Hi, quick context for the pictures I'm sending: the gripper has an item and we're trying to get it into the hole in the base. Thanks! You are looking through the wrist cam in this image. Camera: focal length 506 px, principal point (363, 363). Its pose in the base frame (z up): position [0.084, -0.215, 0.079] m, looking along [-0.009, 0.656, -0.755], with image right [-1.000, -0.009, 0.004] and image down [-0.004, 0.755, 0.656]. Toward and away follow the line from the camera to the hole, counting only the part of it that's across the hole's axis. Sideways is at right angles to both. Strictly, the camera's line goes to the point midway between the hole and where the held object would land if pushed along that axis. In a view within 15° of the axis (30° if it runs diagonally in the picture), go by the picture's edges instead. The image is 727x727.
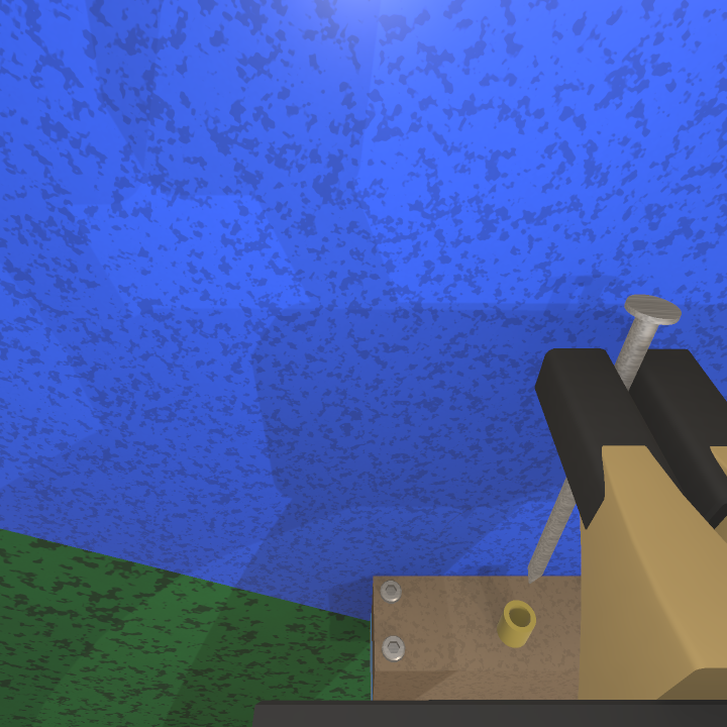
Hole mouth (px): (519, 616)
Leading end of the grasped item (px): (529, 582)
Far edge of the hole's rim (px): (524, 607)
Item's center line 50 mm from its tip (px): (598, 429)
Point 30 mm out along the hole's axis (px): (545, 564)
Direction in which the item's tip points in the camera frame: [-0.06, 0.81, 0.58]
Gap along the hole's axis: 29.5 mm
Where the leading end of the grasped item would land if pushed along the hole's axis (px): (506, 632)
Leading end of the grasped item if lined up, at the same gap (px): (545, 565)
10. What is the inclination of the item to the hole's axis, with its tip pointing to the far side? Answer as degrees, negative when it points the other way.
-6
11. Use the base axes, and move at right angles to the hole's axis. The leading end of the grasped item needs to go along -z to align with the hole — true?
Yes
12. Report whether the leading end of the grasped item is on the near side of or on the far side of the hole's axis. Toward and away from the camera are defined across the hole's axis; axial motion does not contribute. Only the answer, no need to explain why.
Near side
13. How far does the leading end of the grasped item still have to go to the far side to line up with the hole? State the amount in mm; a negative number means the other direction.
6.5
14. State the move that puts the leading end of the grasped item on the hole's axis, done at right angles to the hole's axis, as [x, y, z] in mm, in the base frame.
[-4.9, 0.0, -4.4]
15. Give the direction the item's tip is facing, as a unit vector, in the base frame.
[0.05, 0.99, 0.10]
